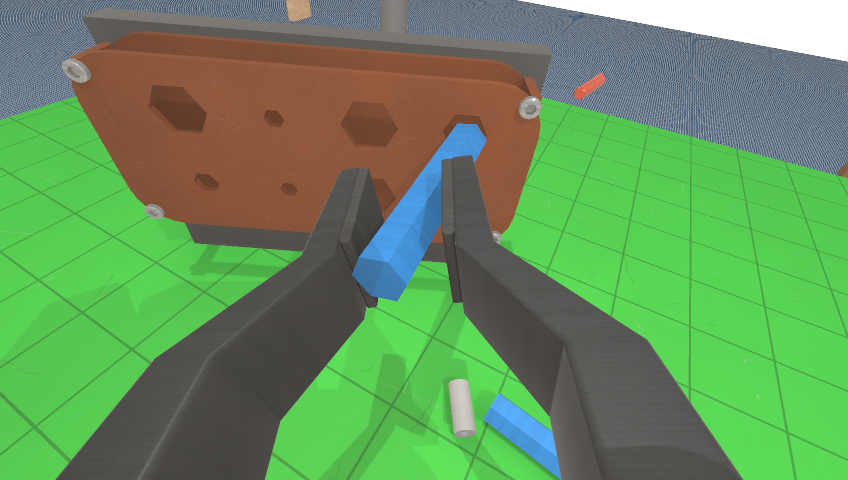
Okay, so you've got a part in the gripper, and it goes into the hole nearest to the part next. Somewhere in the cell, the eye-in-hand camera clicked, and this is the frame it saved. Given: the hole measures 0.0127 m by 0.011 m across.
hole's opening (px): (464, 134)
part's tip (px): (467, 139)
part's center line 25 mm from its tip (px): (441, 181)
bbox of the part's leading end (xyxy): [450, 123, 485, 155]
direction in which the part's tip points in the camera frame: [0.37, -0.60, 0.71]
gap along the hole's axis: 3 mm
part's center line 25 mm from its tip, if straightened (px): (472, 190)
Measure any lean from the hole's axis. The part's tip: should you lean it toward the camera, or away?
toward
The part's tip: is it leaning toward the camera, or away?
away
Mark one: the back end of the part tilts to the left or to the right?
left
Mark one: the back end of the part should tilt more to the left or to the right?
right
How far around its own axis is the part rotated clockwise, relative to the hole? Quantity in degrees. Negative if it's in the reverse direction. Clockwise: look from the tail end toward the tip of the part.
-13
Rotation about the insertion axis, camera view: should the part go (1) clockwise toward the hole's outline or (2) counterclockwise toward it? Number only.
1
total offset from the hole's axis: 1 mm
